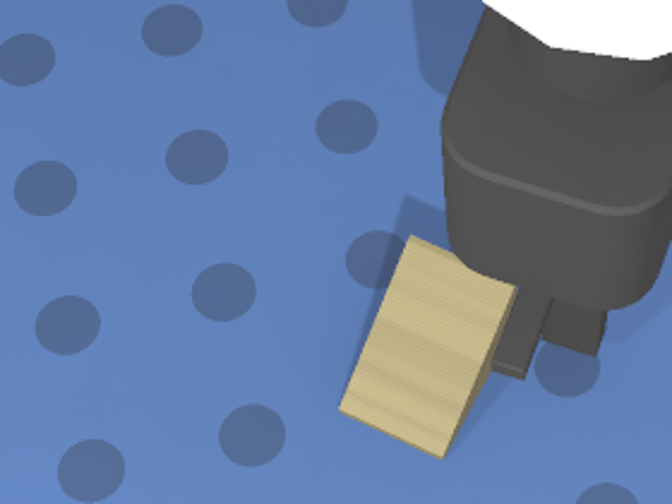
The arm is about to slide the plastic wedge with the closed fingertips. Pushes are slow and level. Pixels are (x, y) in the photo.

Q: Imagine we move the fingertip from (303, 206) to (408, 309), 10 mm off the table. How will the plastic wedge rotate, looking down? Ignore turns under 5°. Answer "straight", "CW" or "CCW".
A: straight
